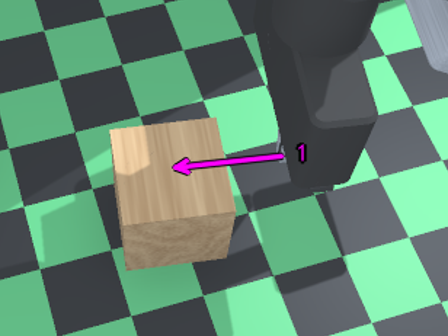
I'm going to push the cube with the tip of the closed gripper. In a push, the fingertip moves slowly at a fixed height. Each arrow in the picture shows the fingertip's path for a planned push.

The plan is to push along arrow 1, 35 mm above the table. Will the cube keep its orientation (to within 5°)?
No
